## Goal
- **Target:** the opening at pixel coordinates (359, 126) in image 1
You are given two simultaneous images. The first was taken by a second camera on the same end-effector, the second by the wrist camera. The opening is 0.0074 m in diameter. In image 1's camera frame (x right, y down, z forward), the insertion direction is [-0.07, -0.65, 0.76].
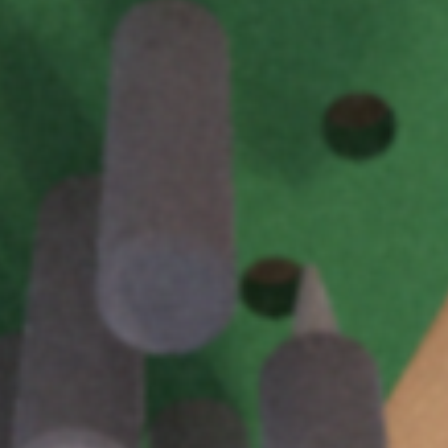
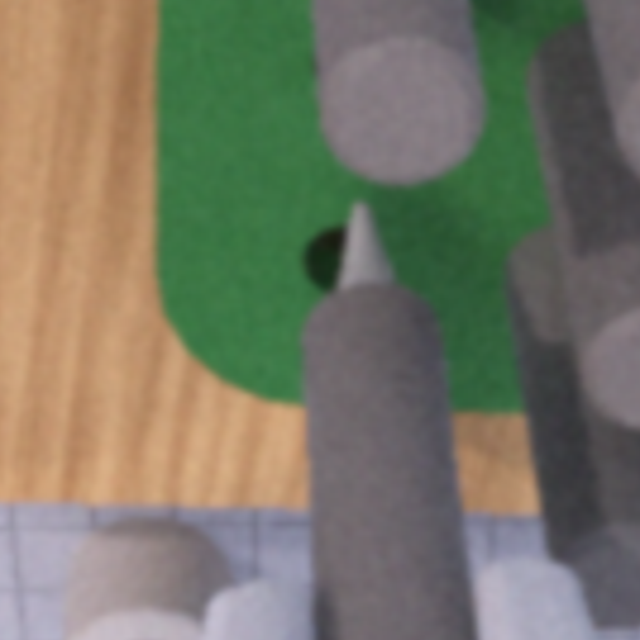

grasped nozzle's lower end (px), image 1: (309, 269)
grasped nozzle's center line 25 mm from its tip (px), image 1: (322, 418)
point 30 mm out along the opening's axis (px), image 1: (381, 289)
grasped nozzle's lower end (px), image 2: (361, 208)
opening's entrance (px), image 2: (343, 260)
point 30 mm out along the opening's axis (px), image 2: (357, 462)
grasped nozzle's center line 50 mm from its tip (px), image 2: (392, 593)
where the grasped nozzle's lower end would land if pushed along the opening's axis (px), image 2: (356, 150)
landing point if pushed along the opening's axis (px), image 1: (305, 219)
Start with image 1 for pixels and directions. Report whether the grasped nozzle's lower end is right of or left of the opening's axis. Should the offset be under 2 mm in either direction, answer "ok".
left
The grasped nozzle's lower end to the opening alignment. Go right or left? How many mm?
right, 6 mm
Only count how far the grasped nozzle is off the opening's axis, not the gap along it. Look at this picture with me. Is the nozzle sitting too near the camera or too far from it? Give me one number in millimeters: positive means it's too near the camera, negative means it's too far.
-9 mm
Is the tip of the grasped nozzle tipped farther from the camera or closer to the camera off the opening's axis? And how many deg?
0°
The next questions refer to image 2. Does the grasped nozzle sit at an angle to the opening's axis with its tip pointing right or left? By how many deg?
0°
